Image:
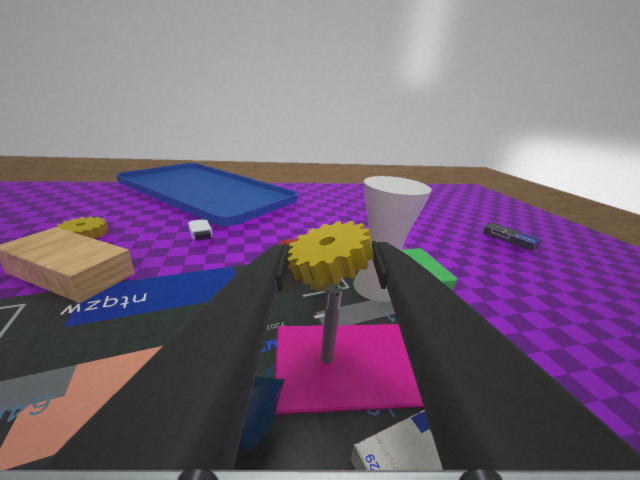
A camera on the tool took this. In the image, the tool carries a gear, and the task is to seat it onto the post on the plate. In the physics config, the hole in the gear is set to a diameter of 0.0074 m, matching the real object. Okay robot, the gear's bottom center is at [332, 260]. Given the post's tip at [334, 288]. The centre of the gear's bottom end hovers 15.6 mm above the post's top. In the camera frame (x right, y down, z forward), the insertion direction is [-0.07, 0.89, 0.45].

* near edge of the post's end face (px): [334, 293]
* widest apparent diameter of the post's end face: 15 px
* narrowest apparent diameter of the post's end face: 9 px
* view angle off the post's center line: 54°
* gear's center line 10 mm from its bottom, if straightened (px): [334, 240]
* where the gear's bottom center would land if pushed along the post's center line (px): [329, 288]

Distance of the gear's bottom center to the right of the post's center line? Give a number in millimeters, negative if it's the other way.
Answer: -3

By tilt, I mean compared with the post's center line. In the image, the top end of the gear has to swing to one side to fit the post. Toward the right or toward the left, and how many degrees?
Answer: Toward the right, 20°

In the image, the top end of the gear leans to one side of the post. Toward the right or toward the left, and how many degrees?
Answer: Toward the left, 20°
